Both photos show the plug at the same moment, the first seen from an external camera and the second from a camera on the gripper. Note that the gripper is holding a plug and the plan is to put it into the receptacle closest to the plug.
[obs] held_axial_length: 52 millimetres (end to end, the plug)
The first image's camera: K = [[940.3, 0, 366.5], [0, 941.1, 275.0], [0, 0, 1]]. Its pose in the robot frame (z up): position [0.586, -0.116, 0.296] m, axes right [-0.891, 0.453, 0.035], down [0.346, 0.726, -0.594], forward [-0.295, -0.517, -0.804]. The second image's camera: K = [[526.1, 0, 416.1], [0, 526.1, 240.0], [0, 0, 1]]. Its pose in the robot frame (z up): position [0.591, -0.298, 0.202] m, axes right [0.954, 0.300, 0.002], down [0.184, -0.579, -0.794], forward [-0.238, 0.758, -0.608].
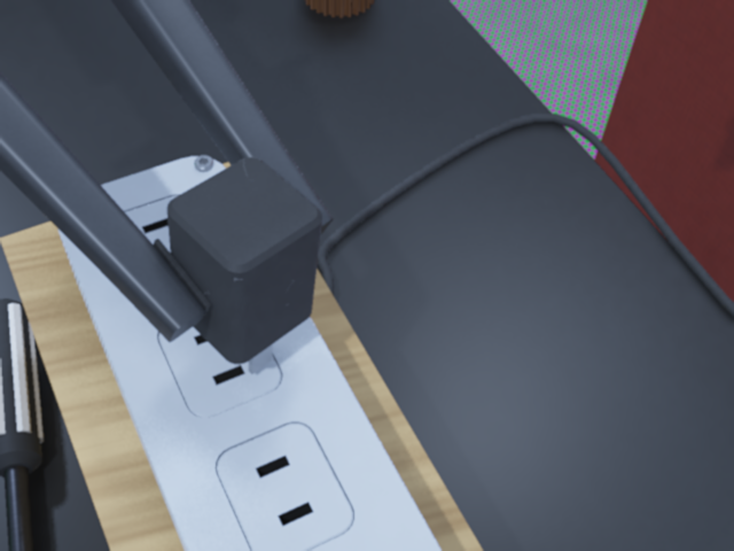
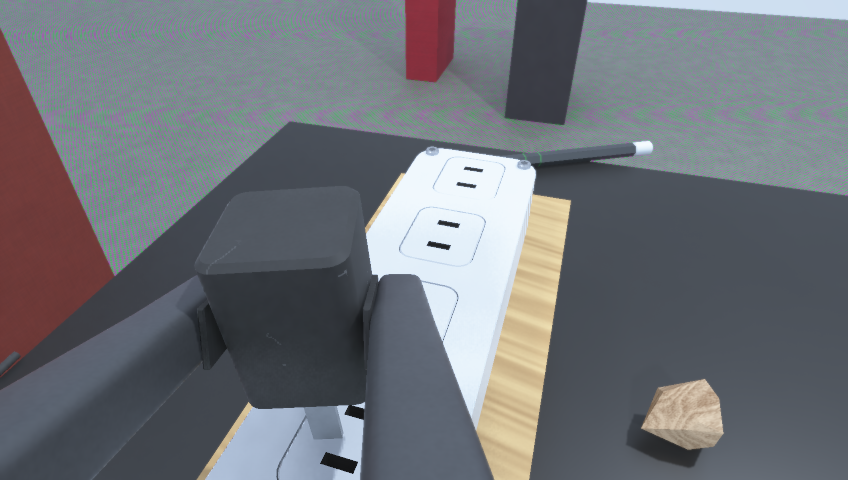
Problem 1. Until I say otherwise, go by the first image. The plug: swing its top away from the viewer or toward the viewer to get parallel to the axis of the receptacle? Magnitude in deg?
Toward, 1°
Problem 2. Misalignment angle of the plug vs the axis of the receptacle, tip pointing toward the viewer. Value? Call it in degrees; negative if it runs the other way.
1
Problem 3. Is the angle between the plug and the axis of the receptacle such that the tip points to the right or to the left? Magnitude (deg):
Left, 5°
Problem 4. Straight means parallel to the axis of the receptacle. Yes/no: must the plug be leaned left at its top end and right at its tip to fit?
yes
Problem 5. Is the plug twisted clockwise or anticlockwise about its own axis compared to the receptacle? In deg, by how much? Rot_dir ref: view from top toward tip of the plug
Anticlockwise, 17°
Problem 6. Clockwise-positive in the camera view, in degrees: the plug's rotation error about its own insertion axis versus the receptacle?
-17°
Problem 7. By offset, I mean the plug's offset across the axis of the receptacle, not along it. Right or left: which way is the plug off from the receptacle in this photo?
It's off to the right.
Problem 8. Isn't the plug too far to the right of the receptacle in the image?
Yes
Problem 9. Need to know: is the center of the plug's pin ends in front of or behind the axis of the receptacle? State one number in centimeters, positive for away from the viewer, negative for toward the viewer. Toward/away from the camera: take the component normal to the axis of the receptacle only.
-0.1
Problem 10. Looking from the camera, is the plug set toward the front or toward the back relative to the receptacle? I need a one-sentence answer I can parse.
It is set toward the front.
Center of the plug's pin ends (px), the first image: (243, 349)
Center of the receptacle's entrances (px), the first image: (219, 355)
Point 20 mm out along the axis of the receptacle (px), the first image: (211, 309)
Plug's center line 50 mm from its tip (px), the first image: (245, 214)
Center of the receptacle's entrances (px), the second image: (350, 437)
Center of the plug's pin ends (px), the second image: (332, 412)
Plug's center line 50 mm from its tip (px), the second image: (284, 230)
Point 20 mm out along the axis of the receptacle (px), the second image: (343, 380)
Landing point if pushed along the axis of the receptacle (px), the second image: (333, 419)
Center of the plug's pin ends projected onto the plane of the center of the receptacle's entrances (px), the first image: (244, 356)
